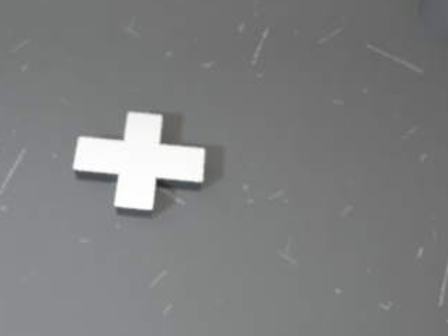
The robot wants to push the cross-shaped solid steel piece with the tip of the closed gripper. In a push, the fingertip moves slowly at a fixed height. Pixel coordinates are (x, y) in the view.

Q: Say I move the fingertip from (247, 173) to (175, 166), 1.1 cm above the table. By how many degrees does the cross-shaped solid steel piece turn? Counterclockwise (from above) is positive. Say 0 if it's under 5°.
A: 0
